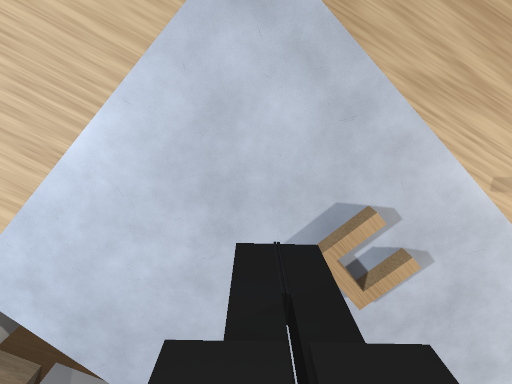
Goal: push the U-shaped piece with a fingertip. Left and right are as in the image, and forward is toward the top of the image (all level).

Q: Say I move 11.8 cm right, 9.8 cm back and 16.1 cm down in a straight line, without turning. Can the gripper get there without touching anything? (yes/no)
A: no
